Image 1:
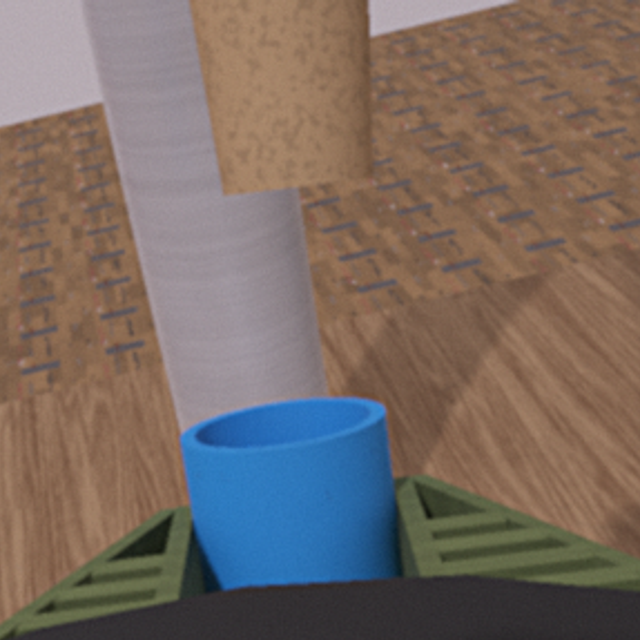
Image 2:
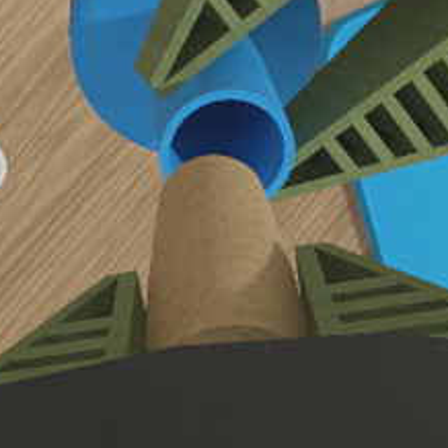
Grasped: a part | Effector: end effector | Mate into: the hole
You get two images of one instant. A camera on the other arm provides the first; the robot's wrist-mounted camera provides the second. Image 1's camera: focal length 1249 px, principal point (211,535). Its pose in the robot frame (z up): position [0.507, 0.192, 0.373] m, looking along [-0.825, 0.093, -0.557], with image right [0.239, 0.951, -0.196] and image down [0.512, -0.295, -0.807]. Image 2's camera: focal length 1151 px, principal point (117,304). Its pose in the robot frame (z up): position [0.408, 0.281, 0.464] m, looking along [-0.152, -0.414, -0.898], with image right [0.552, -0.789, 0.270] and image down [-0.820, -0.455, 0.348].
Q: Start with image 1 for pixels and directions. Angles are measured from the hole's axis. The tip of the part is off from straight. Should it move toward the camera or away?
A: away
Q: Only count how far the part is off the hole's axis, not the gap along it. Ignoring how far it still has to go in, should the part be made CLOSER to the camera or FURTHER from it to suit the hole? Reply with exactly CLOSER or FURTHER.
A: CLOSER
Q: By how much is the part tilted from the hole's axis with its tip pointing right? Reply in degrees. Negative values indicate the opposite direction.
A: -2
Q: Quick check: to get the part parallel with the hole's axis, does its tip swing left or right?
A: right
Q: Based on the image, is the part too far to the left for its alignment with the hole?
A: No
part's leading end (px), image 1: (297,186)
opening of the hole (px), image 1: (281,423)
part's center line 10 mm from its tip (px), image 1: (286,66)
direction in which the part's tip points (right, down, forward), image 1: [0.12, 0.96, 0.26]
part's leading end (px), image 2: (211,204)
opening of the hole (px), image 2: (226,154)
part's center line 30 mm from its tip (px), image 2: (225,333)
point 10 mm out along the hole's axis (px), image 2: (235,184)
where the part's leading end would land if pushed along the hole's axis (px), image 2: (197,140)
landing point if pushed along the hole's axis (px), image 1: (326,412)
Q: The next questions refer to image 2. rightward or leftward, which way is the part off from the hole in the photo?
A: leftward
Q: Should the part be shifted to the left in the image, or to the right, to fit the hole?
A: It should be shifted to the right.
